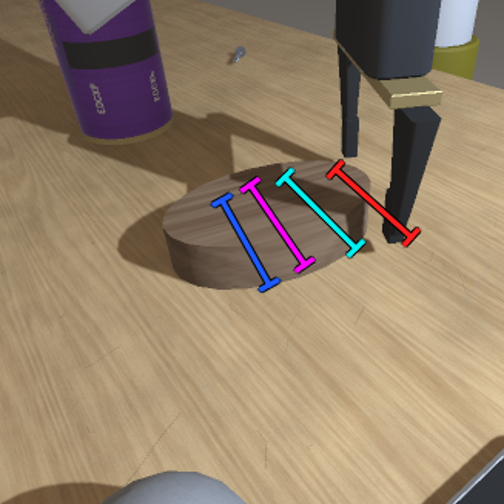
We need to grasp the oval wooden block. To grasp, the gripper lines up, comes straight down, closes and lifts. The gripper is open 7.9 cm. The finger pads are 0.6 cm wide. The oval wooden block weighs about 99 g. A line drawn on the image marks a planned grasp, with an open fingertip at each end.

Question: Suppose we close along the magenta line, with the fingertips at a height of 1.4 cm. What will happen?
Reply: It's held firmly, and lifts cleanly.
